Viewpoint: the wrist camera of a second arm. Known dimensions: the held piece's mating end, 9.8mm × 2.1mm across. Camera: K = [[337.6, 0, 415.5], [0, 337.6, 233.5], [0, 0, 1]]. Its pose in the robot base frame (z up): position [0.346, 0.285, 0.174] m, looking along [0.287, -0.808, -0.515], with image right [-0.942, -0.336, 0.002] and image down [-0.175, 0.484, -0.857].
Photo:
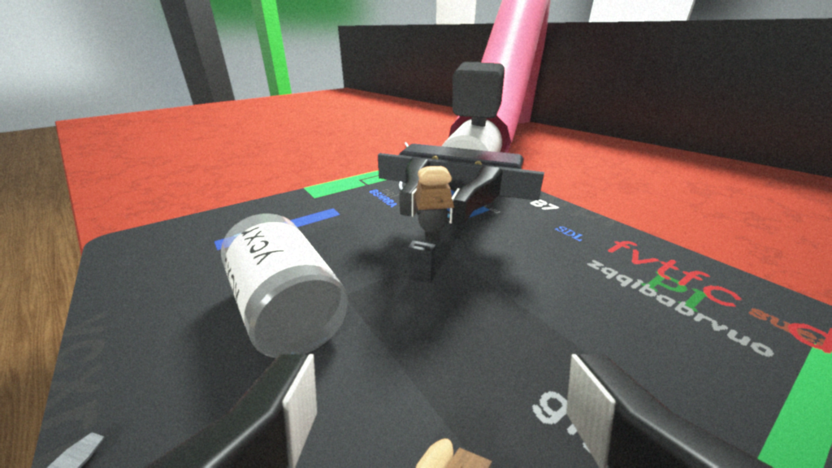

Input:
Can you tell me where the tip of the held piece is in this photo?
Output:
[432, 240]
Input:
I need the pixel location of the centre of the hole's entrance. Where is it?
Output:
[421, 245]
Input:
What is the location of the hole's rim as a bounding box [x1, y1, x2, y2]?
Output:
[414, 243, 429, 248]
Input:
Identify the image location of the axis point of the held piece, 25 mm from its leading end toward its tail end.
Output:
[433, 207]
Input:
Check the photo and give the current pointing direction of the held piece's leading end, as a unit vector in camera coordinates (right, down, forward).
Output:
[0.00, 0.86, 0.51]
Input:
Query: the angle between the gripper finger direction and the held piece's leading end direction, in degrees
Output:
90
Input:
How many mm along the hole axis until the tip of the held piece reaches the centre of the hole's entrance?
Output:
3.7 mm
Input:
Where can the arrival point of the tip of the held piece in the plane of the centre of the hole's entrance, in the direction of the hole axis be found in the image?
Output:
[432, 244]
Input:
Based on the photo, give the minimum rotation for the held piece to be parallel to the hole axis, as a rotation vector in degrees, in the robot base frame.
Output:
[0, 0, 0]
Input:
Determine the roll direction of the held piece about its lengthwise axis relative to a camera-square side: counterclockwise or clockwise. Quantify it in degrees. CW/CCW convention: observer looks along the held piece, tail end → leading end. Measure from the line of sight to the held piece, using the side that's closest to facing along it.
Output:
Unclear from this view: probably between 5° clockwise and 25° counterclockwise. I'd look again from closer, or from another side.
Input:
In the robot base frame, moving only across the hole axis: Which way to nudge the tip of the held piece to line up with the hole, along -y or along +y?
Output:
+y
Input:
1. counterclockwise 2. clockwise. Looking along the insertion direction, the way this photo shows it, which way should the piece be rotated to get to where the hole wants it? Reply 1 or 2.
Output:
2
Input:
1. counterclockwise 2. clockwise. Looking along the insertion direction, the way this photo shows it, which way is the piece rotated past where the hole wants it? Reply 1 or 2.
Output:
1
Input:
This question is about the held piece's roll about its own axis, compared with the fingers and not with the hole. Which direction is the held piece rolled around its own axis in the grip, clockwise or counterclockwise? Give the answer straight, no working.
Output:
Counterclockwise
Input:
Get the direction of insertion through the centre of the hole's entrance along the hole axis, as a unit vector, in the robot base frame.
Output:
[0.00, 0.00, -1.00]
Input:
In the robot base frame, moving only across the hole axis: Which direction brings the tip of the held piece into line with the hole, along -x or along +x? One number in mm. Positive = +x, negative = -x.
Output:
+6.2
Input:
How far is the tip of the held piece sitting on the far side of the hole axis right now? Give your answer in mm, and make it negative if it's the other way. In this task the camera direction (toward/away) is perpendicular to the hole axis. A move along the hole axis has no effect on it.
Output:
+1.8
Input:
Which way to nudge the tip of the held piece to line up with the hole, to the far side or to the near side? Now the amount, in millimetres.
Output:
1.8 mm to the near side
